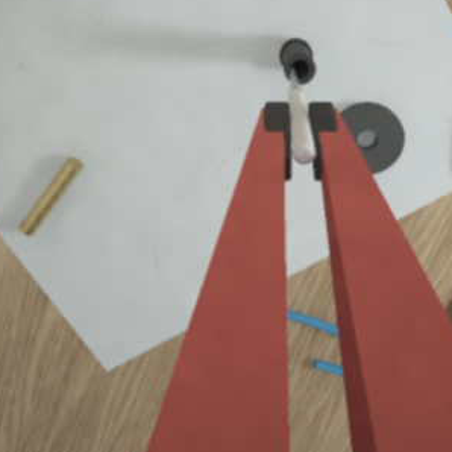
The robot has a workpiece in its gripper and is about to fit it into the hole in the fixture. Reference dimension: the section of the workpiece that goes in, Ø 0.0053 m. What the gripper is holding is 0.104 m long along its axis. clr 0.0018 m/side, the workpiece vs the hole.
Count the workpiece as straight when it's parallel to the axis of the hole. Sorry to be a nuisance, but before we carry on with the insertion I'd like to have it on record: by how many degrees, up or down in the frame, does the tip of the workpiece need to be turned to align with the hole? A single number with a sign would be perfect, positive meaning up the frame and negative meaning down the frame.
-3.2°
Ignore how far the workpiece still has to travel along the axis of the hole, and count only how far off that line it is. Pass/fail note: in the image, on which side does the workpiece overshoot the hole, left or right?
Left
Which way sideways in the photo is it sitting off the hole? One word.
left
